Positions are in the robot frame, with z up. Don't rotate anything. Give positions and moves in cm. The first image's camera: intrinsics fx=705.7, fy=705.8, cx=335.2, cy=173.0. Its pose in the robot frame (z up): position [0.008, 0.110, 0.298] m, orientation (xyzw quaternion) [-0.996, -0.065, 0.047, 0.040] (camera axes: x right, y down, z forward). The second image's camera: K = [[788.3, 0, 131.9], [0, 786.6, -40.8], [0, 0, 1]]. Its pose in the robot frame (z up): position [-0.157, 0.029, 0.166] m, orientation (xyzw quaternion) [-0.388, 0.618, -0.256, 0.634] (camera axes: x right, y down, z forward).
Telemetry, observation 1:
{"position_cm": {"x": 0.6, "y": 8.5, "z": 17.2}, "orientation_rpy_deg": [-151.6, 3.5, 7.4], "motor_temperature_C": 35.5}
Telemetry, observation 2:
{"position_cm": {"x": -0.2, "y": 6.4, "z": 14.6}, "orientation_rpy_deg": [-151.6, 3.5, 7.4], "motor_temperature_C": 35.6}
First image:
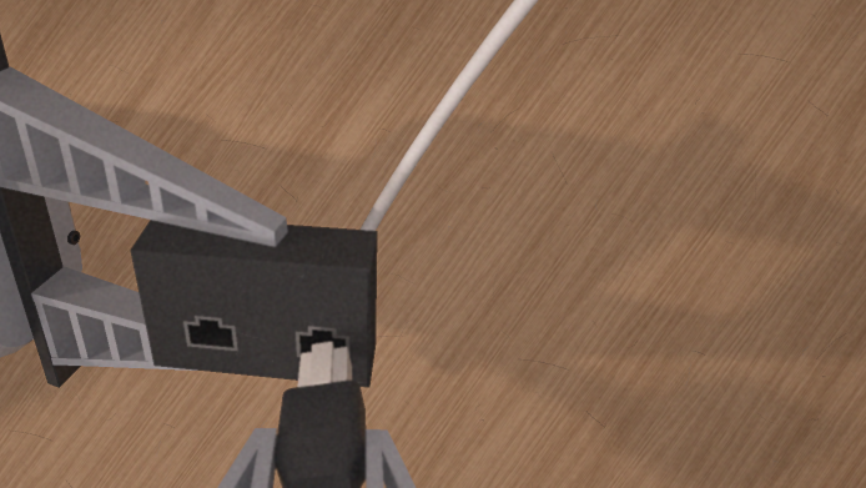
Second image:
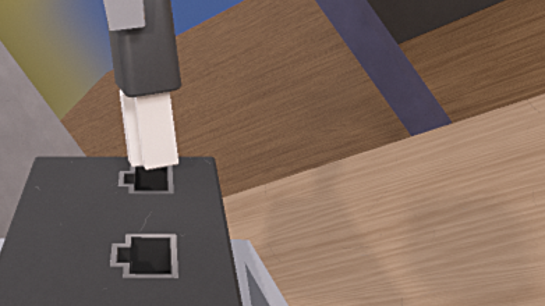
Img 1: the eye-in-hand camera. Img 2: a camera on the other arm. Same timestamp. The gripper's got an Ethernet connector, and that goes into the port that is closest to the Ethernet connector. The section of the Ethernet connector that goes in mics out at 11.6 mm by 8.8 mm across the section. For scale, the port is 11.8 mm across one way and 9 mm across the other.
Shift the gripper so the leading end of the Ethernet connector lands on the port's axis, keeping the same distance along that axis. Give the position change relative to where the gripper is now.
{"x": -0.2, "y": 0.1, "z": 0.1}

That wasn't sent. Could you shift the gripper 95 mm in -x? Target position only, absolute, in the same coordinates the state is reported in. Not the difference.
{"x": -9.7, "y": 6.4, "z": 14.6}

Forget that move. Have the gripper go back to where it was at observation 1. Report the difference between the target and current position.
{"x": 0.8, "y": 2.1, "z": 2.6}

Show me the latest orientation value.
[-151.6, 3.5, 7.4]
